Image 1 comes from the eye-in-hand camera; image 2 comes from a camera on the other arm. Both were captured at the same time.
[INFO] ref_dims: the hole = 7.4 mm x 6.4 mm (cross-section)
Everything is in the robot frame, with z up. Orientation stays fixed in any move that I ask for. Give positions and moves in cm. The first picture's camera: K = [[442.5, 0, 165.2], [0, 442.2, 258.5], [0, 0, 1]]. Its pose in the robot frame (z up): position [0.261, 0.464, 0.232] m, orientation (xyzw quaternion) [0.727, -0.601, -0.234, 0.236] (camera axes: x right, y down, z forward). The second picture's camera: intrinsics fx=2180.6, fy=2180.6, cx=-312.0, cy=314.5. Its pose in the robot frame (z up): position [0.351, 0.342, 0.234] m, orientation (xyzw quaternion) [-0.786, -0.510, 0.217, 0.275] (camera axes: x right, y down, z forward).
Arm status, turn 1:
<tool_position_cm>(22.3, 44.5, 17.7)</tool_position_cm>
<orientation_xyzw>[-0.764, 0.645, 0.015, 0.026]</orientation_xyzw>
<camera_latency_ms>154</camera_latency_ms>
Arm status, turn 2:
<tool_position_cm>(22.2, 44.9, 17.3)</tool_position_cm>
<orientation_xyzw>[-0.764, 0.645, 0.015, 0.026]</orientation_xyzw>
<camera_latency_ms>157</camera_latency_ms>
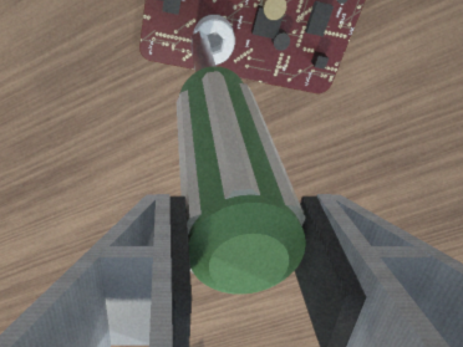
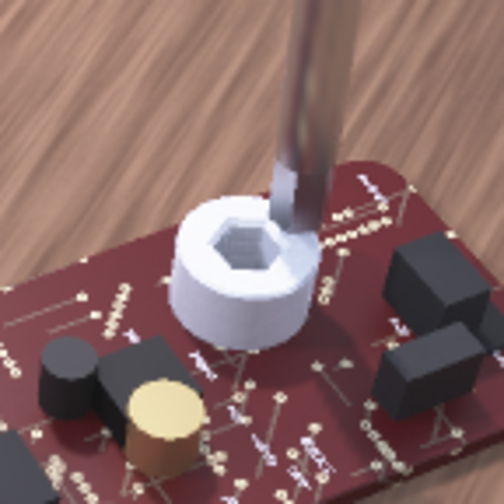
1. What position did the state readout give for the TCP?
(22.2, 44.9, 17.3)
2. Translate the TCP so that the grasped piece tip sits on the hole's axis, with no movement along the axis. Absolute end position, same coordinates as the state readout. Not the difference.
(22.2, 44.4, 17.3)
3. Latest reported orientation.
[-0.764, 0.645, 0.015, 0.026]
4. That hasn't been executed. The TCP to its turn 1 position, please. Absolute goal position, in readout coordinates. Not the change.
(22.3, 44.5, 17.7)
